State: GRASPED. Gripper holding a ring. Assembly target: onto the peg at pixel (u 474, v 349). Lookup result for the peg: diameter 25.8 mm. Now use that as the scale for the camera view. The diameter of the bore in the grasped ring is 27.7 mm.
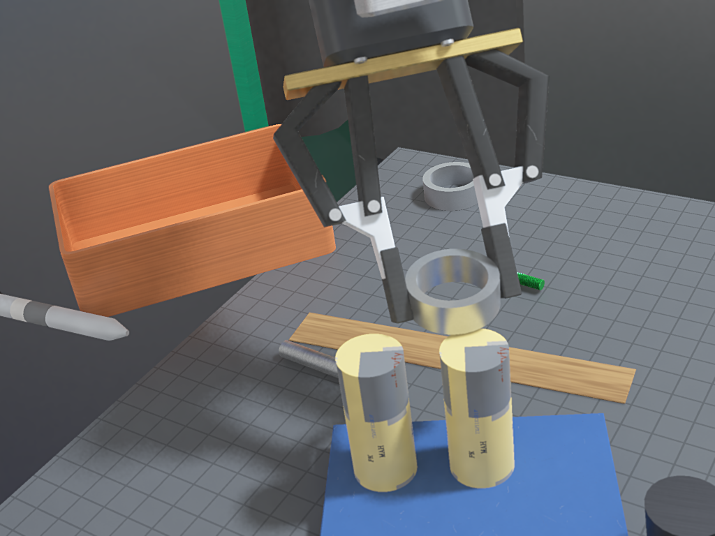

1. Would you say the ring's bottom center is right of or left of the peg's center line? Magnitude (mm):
Left, 6.3 mm
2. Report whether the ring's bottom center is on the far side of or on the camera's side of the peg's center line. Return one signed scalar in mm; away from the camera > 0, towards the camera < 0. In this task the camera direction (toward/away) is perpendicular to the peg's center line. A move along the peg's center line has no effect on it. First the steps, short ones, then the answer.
Bottom at (454, 304), peg at (474, 349)
Gap along the axis ≈ 2.5 mm
Pushed straight on, it lands at (454, 309)
Its miss has a component of 41.6 px away from the camera
Scale that way ≈ 1.6 px/mm
Offset = 41.6 / 1.6 = 26.0 mm
Final answer: 26.0
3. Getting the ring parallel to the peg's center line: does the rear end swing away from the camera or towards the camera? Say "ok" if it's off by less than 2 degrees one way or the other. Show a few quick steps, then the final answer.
Bottom at (454, 304)
10 mm back along its center line: (452, 284)
If it were straight, that would be at (452, 283)
The difference has a component of 1.1 px towards the camera
At about 1.49 px/mm, that's 1.1 / 1.49 = 0.7 mm
Its rear end leans asin(0.7 / 10) = 4° that way, so its bottom points away from the camera
Final answer: Away
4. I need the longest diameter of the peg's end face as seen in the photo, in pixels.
69 px
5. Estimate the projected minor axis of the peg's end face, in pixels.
43 px
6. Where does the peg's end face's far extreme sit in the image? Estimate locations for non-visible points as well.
(472, 328)
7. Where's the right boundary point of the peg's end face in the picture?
(508, 347)
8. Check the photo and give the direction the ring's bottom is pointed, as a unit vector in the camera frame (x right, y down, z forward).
[0.11, 0.78, 0.61]
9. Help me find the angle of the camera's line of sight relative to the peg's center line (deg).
51 degrees
